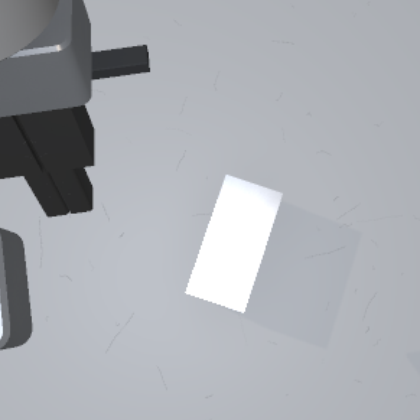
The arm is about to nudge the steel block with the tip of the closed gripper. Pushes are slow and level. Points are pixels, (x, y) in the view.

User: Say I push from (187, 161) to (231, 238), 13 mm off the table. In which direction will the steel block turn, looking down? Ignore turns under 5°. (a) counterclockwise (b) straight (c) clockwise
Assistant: c
